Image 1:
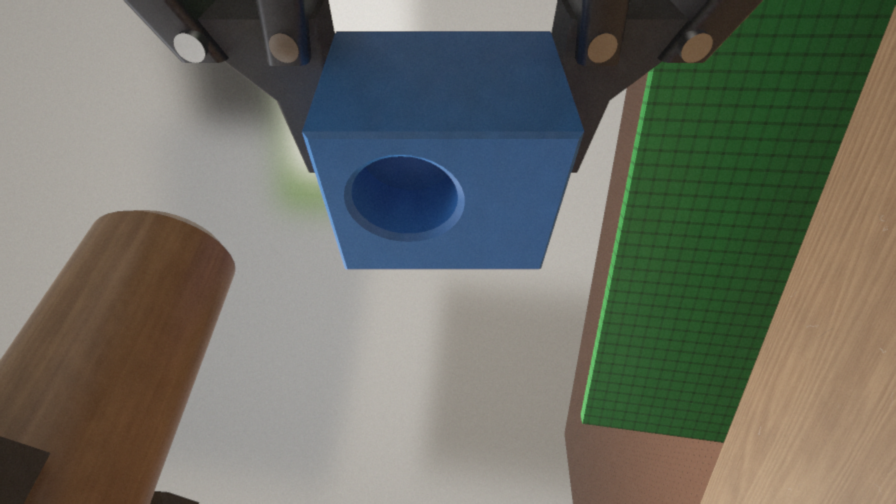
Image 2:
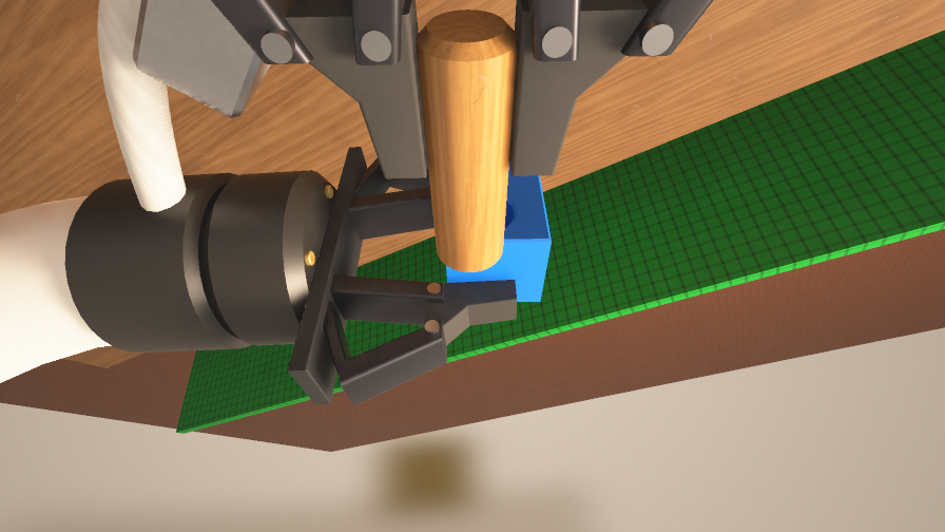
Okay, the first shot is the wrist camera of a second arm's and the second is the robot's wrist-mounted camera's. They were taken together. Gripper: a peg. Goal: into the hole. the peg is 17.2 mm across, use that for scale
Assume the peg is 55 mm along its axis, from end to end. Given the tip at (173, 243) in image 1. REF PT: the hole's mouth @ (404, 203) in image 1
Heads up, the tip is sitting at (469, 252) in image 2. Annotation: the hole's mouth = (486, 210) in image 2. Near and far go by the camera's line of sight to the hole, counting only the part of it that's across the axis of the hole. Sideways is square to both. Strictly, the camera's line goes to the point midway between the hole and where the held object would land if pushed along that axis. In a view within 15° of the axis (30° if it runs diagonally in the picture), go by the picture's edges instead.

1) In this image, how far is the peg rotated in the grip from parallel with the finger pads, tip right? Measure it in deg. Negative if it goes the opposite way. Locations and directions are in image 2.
-0.2

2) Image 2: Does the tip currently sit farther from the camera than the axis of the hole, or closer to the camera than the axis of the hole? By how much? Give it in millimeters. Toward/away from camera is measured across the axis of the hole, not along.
closer, 31.0 mm

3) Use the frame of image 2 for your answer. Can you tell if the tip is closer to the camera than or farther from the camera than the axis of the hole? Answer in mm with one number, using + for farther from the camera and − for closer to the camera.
-31.0
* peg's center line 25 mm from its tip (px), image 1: (77, 432)
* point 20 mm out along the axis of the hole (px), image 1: (396, 304)
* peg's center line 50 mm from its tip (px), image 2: (467, 58)
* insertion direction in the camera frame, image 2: [0.02, 0.64, 0.77]
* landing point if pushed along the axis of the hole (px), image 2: (470, 284)
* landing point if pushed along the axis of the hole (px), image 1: (207, 176)
